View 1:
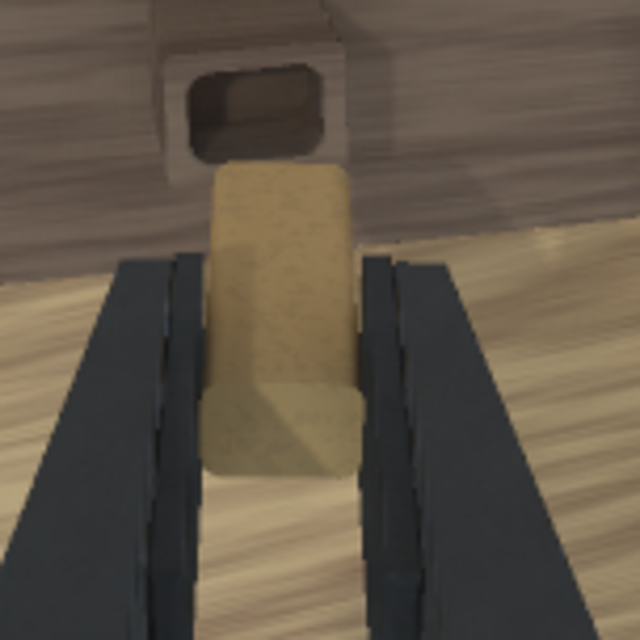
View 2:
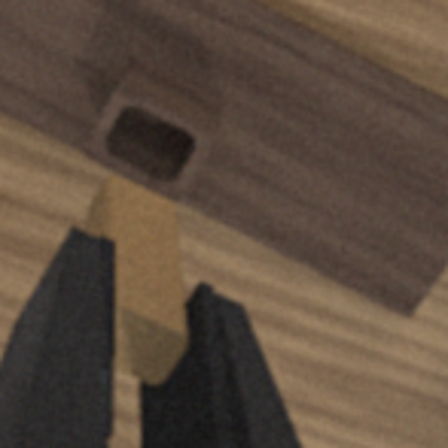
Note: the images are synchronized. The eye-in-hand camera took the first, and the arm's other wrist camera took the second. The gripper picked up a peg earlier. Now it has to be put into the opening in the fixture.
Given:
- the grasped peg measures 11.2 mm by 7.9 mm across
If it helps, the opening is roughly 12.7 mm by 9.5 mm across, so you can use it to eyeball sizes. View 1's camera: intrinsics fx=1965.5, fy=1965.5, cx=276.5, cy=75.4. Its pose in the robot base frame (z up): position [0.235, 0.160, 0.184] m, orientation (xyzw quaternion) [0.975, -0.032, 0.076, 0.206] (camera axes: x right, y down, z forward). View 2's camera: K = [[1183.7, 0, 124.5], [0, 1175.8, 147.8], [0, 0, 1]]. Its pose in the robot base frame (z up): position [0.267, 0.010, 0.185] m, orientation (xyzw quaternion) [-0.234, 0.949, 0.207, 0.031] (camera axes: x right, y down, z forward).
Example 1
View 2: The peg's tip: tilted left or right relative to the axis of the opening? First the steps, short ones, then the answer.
Tip at (131, 210)
30 mm back along its center line: (132, 333)
If it were straight, that would be at (92, 321)
The difference has a component of 42.4 px right
At about 8.67 px/mm, that's 42.4 / 8.67 = 4.9 mm
Its back end leans asin(4.9 / 30) = 9° that way, so its tip points left
Final answer: left
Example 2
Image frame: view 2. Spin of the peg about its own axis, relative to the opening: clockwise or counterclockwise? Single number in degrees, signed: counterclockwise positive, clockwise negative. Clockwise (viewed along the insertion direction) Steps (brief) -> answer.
Across its tip, its midline runs from (95, 194) to (166, 227)
Matched to the opening, that would run from (94, 195) to (167, 226)
So it's rolled about 2° clockwise
Final answer: -2
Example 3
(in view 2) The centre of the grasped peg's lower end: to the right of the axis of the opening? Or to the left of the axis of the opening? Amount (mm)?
right, 0.8 mm
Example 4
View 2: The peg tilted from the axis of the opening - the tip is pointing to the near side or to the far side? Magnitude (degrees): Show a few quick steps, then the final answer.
Tip at (131, 210)
30 mm back along its center line: (132, 333)
If it were straight, that would be at (92, 321)
The difference has a component of 0.1 px to the near side
At about 7.35 px/mm, that's 0.1 / 7.35 = 0.0 mm
Its back end leans asin(0.0 / 30) = 0° that way
Final answer: 0°
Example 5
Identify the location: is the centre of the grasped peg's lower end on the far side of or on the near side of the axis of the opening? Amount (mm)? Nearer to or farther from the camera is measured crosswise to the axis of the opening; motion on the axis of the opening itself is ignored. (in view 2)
far side, 1.4 mm
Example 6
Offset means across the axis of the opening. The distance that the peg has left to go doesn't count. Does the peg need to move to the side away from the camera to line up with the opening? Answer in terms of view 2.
No
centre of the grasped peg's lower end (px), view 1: (280, 204)
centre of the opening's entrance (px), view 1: (256, 116)
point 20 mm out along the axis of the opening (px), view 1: (292, 214)
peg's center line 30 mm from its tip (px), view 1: (281, 413)
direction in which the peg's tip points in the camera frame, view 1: [0.00, -0.43, 0.90]
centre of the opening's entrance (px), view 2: (149, 144)
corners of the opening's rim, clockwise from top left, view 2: (125, 100), (200, 138), (172, 187), (99, 150)
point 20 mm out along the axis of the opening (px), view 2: (129, 198)
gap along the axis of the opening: 20.5 mm
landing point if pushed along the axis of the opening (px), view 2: (151, 154)
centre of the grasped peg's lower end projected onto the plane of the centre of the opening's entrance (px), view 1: (245, 104)
